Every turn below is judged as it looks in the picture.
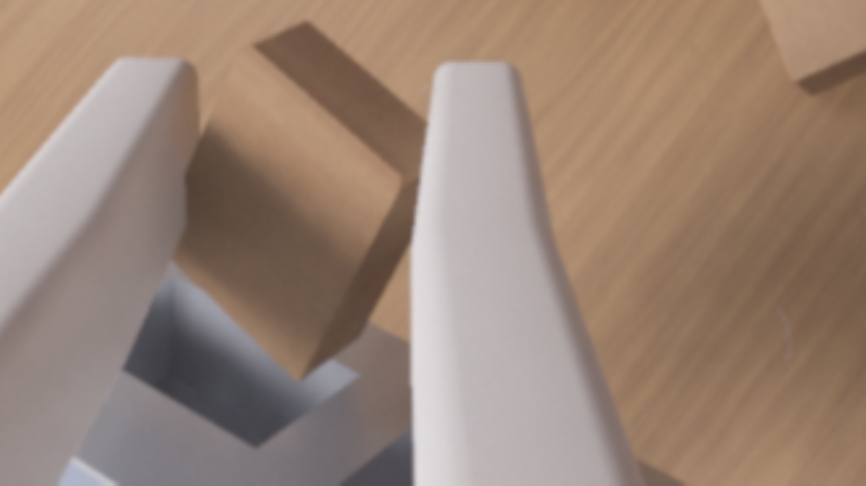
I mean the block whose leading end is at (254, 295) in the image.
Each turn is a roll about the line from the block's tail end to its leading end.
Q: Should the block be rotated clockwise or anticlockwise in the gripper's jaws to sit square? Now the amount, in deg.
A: 35° anticlockwise
